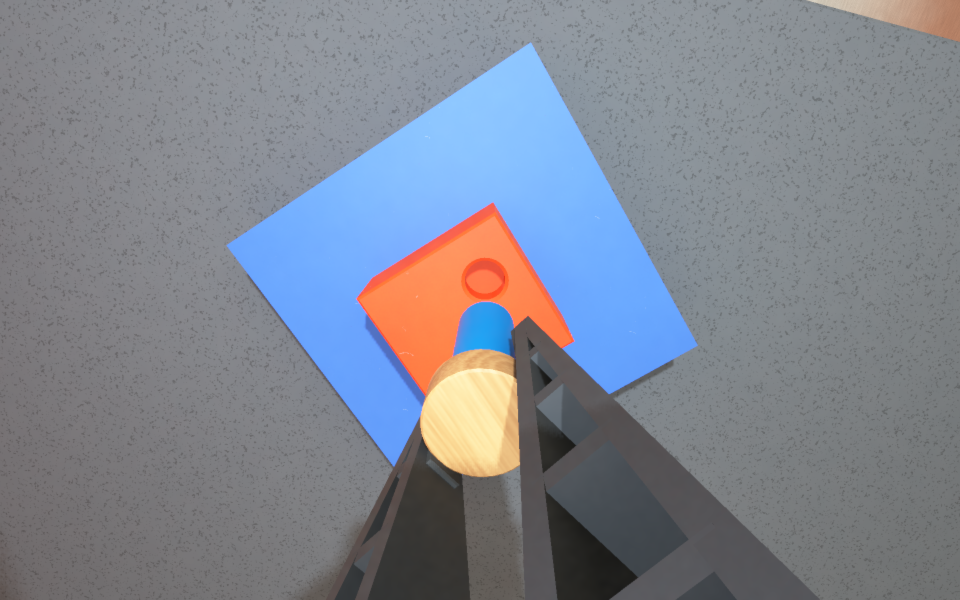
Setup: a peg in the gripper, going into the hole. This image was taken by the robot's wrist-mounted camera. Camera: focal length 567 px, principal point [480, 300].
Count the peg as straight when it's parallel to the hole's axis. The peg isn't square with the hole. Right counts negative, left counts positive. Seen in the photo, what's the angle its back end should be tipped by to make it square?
-2°

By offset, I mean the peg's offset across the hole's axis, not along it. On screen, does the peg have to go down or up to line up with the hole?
Down

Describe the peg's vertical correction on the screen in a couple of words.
Move it down
